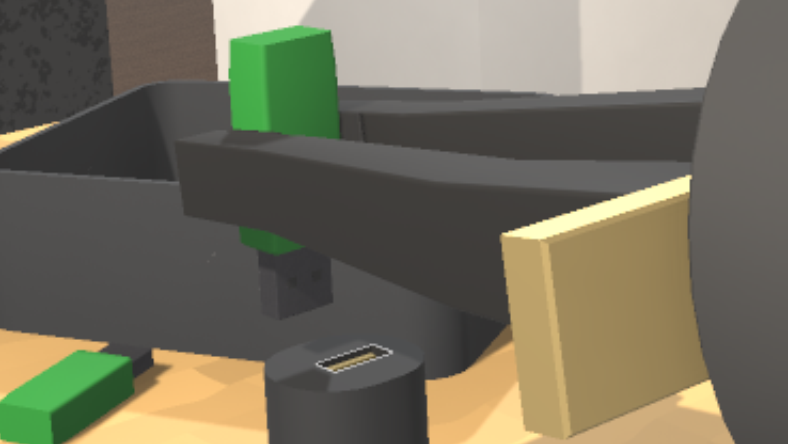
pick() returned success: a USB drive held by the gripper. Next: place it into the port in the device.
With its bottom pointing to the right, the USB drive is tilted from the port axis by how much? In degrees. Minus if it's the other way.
0
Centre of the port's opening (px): (354, 358)
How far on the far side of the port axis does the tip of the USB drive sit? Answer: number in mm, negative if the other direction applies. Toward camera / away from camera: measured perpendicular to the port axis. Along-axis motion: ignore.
0.4
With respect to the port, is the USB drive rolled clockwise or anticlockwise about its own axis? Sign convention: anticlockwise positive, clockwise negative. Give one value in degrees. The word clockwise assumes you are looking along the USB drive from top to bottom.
1
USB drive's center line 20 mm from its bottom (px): (290, 192)
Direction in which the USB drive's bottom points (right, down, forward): [0.08, 0.98, 0.18]
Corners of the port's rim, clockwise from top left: (316, 364), (373, 345), (392, 352), (335, 372)
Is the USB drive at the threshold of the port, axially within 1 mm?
No
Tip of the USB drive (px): (297, 309)
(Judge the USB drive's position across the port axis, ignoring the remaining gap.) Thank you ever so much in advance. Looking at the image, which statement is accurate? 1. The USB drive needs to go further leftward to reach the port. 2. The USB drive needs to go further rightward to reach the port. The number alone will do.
2
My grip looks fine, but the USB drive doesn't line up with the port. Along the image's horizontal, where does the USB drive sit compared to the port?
To the left of it.
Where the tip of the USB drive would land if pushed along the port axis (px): (300, 359)
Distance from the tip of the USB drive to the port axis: 8.9 mm
